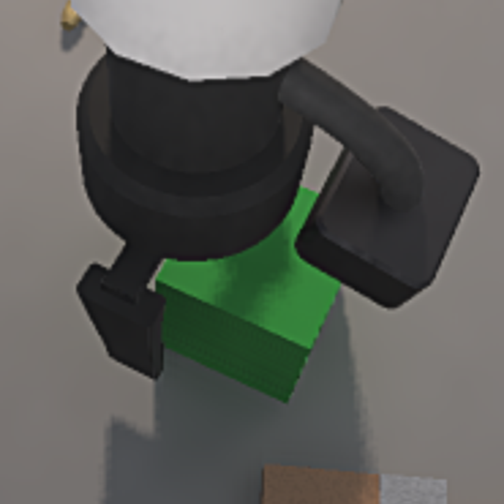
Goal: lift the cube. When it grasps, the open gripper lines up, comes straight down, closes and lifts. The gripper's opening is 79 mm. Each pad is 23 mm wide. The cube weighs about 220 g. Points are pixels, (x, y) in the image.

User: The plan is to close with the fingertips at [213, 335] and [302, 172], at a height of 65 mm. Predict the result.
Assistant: The fingers miss it, and close on air.
